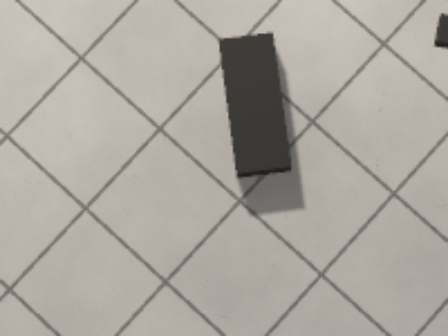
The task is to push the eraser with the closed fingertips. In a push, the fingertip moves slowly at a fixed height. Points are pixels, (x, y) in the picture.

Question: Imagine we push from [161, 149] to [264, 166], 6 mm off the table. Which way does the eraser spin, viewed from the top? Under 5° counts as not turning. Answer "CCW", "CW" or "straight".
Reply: CCW

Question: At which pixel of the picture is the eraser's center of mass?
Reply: [254, 105]

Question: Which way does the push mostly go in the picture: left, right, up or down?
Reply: right
